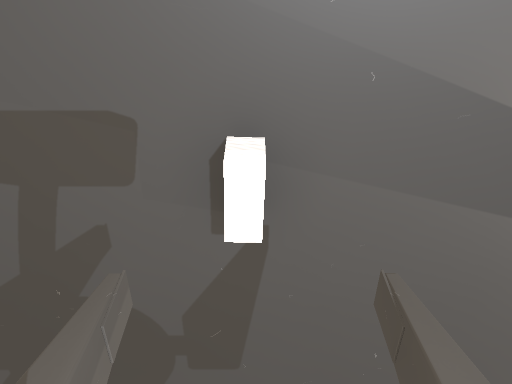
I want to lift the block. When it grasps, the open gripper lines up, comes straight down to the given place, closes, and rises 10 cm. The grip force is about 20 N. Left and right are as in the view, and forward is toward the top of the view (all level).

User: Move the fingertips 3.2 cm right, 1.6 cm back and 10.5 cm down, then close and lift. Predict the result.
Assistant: A finger hits the block on the way in.

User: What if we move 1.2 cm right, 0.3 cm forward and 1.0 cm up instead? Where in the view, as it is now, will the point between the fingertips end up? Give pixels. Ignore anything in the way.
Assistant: [291, 303]
